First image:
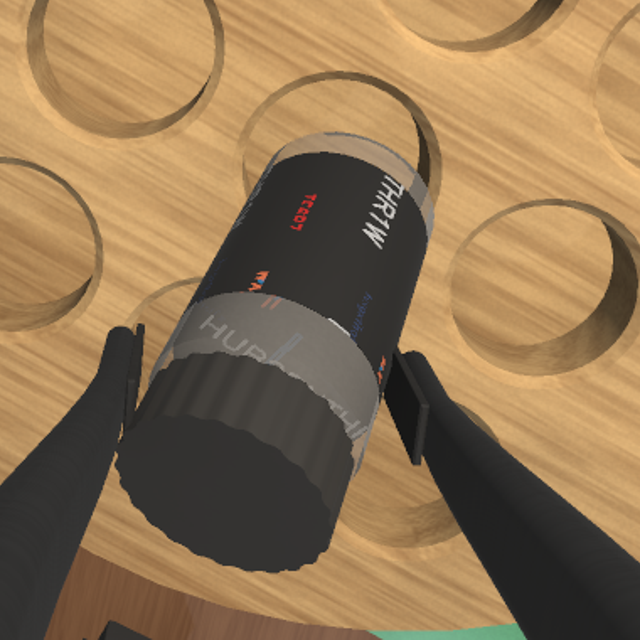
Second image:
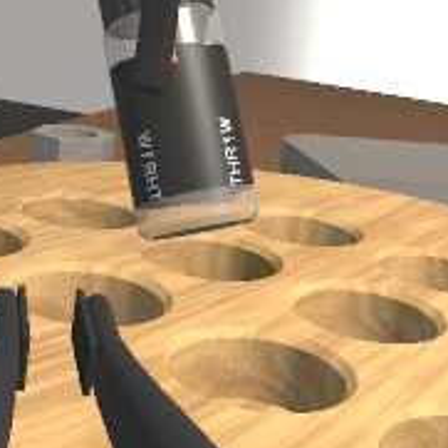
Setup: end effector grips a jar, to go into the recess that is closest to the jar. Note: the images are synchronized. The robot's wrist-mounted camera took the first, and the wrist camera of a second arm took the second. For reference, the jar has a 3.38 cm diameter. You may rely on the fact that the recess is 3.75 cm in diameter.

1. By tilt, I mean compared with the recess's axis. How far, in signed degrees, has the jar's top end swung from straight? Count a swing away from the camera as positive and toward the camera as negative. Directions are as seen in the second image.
+20°

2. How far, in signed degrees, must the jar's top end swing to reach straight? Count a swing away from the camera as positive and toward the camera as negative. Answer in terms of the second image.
-20°

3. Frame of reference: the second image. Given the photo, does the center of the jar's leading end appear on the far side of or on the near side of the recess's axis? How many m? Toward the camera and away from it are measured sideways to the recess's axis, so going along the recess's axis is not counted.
Near side, 0.0016 m

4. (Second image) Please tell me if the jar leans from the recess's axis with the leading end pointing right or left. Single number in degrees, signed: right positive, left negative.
18

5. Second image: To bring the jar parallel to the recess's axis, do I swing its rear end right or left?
Right
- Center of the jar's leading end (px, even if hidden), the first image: [347, 201]
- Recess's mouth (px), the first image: [336, 174]
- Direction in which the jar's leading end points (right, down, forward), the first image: [0.36, -0.55, 0.75]
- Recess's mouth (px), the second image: [209, 254]
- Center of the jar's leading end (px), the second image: [200, 230]
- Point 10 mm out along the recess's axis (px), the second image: [214, 219]
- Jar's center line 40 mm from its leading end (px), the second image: [173, 88]
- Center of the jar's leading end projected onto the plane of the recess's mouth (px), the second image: [197, 254]
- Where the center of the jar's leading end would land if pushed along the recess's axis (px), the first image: [344, 191]

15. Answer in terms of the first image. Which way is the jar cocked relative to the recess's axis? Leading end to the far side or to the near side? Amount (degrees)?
Near side, 15°
